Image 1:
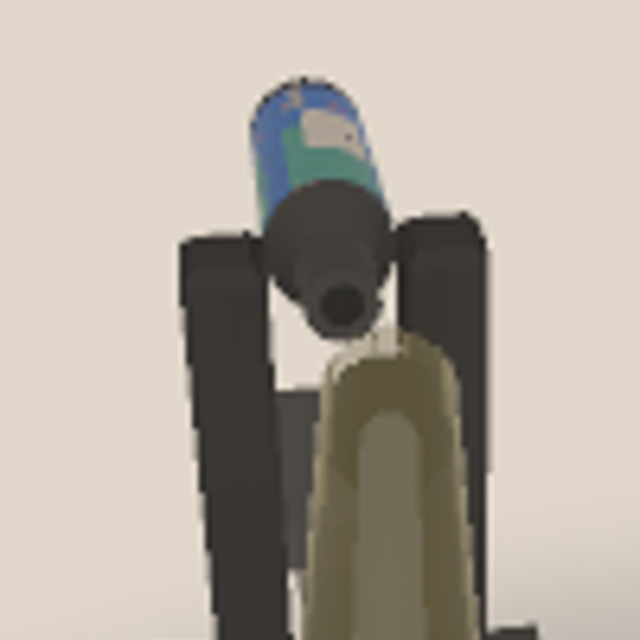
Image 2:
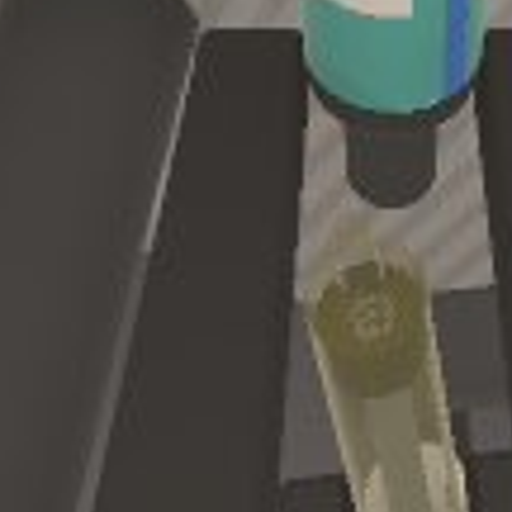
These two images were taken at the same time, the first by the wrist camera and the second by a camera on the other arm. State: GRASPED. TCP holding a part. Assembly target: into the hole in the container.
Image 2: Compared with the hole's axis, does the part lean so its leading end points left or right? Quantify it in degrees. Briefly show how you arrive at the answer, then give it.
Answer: Leading end at (351, 228)
50 mm back along its center line: (397, 445)
If it were straight, that would be at (354, 461)
The difference has a component of 42.9 px right
At about 7.29 px/mm, that's 42.9 / 7.29 = 5.9 mm
Its back end leans asin(5.9 / 50) = 7° that way, so its leading end points left
Answer: left, 7°
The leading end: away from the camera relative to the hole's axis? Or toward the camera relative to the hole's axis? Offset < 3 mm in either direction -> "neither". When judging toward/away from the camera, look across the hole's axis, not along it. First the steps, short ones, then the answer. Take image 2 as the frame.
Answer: Leading end at (351, 228), hole at (390, 168)
Gap along the axis ≈ 11.2 mm
Pushed straight in, it lands at (350, 165)
Its miss has a component of 3.3 px away from the camera
Scale that way ≈ 7.8 px/mm
Offset = 3.3 / 7.8 = 0.4 mm
Answer: neither
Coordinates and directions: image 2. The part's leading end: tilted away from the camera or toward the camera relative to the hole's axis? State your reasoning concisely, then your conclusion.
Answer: Leading end at (351, 228)
50 mm back along its center line: (397, 445)
If it were straight, that would be at (354, 461)
The difference has a component of 13.5 px away from the camera
At about 7.88 px/mm, that's 13.5 / 7.88 = 1.7 mm
Its back end leans asin(1.7 / 50) = 2° that way, so its leading end points toward the camera
Answer: toward
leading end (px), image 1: (389, 340)
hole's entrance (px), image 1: (342, 305)
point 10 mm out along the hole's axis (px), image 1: (350, 342)
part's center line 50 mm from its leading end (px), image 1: (389, 582)
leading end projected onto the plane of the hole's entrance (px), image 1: (378, 299)
